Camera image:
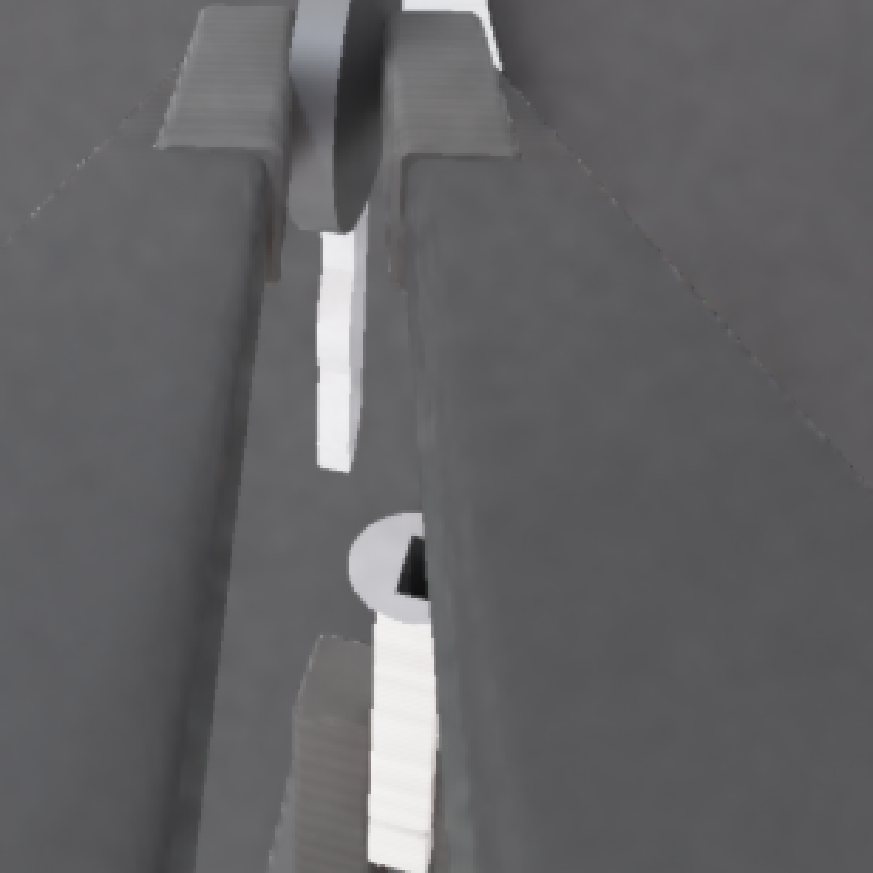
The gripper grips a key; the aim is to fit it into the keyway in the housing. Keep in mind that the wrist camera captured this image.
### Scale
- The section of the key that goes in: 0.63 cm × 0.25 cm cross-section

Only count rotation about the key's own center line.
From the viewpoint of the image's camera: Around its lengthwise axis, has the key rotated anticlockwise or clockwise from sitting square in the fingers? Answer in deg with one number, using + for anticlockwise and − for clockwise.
-12.4
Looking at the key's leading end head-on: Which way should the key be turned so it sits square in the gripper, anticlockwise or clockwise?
clockwise
